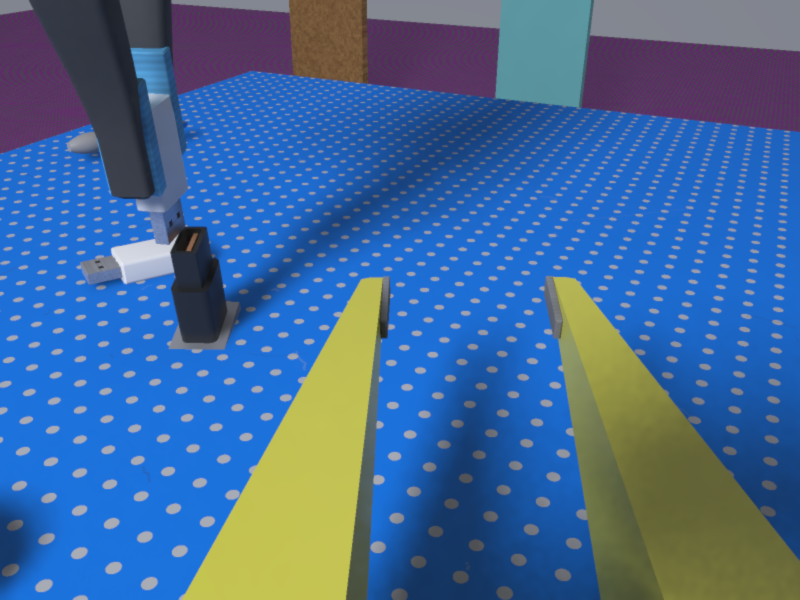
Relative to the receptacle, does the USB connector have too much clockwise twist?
Yes.
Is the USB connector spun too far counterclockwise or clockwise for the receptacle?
Clockwise
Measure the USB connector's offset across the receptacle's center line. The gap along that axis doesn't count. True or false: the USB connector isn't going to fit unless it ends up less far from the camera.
True
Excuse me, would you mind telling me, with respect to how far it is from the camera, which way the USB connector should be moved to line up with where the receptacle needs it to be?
Nearer the camera
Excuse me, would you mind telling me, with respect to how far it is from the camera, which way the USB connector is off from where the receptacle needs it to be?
Too far from the camera
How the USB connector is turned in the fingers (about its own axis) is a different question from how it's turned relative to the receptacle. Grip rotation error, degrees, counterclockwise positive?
-10°
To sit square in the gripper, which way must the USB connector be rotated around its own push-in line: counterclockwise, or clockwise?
It must be rotated counterclockwise, by 10 degrees.
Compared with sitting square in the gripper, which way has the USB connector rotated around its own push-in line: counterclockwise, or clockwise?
It has rotated clockwise, by 10 degrees.
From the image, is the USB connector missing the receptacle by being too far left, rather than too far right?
Yes
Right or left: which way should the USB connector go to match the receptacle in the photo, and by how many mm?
Right, 4.9 mm
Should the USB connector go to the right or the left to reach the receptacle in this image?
The right
